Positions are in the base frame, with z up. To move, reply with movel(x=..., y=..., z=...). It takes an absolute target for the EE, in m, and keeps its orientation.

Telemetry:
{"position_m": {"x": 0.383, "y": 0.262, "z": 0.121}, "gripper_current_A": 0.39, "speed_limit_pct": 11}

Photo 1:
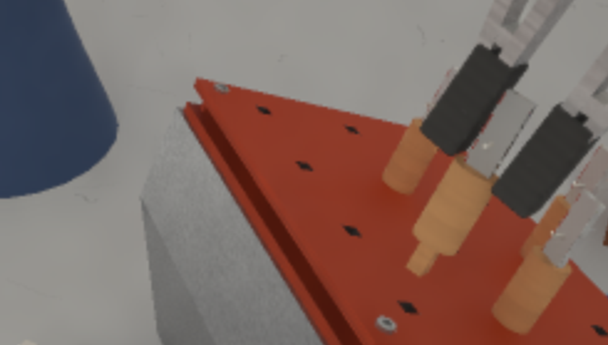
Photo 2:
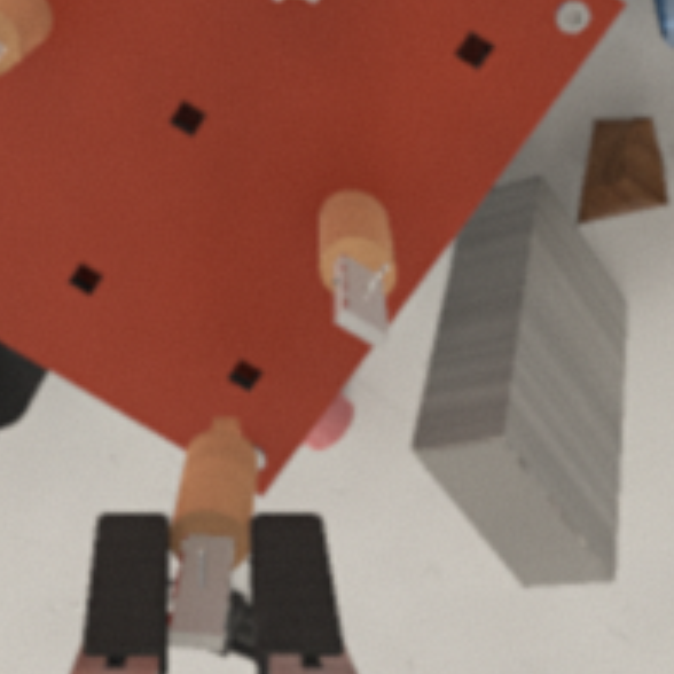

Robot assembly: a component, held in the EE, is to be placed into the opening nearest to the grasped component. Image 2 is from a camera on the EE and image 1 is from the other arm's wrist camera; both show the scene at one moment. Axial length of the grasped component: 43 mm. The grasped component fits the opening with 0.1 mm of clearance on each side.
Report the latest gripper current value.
0.39 A
